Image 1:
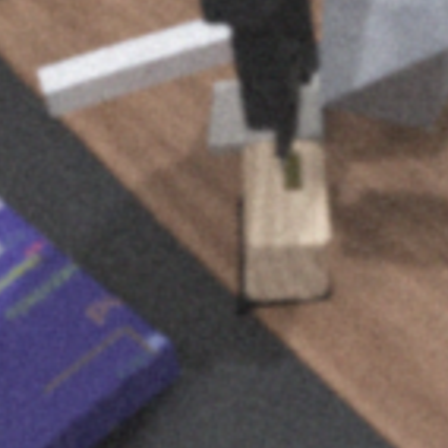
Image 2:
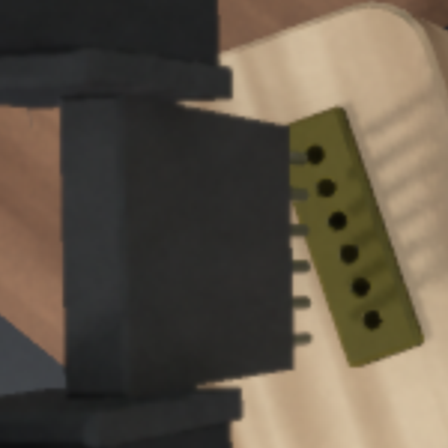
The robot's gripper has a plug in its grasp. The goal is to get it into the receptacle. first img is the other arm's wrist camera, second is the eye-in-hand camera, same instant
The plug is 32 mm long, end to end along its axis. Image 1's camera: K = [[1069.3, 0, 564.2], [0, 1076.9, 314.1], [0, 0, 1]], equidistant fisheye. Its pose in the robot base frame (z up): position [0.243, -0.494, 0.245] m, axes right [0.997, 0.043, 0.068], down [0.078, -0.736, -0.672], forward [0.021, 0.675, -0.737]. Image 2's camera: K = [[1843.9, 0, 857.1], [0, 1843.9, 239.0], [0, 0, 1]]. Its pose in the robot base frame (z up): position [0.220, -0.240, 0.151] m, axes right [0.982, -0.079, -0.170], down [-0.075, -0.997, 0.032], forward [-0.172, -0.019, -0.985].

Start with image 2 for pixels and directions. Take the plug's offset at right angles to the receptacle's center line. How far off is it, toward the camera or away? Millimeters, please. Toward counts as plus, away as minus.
-1.8 mm
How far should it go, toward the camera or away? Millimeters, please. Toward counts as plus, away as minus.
+1.8 mm
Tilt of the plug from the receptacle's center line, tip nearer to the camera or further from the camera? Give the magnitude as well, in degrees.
0°
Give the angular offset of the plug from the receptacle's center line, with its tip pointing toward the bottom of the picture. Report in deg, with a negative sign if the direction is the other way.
0
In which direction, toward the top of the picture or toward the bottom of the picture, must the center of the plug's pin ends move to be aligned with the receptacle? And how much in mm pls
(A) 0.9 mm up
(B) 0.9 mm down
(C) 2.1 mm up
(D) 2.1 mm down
A
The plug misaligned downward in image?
Yes
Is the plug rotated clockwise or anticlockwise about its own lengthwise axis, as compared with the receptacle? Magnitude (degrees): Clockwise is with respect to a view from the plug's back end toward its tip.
18° clockwise
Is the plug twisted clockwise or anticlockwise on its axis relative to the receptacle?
Clockwise
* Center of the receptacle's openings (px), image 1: (292, 168)
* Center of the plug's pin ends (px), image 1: (286, 161)
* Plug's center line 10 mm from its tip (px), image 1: (287, 136)
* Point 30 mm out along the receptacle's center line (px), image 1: (295, 91)
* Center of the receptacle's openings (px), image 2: (343, 237)
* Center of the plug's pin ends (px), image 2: (303, 248)
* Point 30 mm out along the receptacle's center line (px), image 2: (166, 231)
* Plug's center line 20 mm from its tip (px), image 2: (185, 247)
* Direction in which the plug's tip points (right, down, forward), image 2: [0.05, 0.01, 1.00]
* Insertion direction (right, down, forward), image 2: [0.05, 0.01, 1.00]
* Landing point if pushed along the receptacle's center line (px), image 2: (318, 249)
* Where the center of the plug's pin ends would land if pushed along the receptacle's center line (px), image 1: (286, 169)
